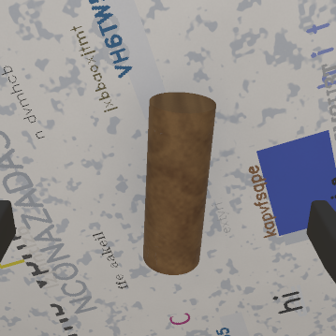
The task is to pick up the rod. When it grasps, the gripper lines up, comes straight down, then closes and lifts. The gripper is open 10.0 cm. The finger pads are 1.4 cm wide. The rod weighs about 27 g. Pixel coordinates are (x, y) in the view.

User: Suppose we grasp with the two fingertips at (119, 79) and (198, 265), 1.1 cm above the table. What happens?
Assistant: It's held firmly, and lifts cleanly.
